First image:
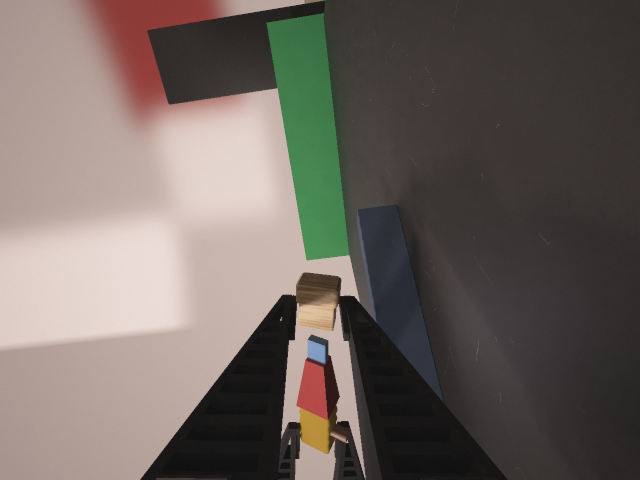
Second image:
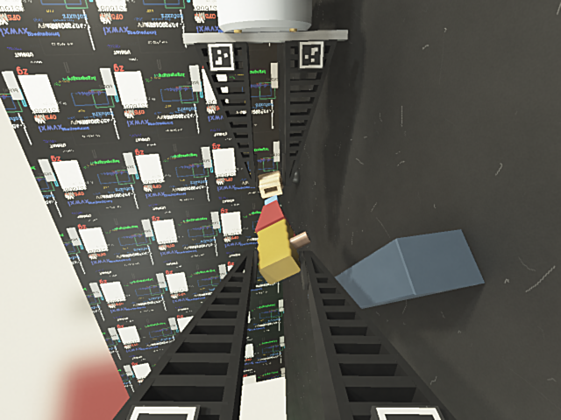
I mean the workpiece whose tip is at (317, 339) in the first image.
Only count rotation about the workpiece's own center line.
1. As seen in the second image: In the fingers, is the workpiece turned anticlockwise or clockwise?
Anticlockwise

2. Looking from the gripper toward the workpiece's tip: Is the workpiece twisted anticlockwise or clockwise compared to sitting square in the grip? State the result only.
Anticlockwise
